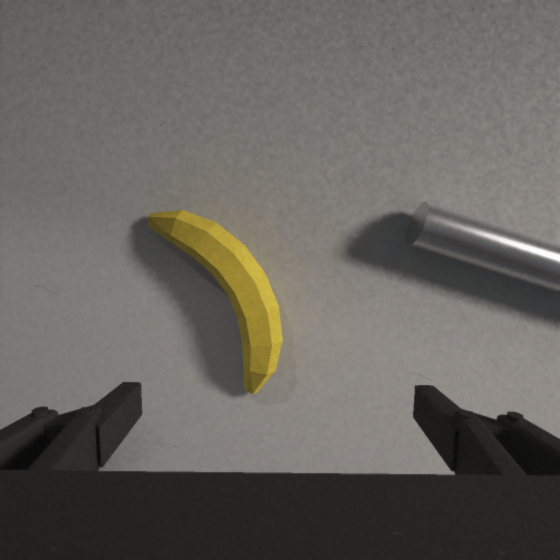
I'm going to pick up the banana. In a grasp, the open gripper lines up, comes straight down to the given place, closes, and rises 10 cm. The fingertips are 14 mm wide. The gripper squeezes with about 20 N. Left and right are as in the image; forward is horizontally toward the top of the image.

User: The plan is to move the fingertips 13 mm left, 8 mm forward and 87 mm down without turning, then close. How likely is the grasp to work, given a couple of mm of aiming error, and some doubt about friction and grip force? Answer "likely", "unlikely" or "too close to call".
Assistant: likely

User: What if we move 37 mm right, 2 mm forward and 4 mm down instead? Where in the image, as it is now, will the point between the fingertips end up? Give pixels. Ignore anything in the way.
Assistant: [367, 389]

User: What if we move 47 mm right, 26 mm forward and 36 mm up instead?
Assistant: [436, 372]

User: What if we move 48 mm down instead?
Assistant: [278, 358]
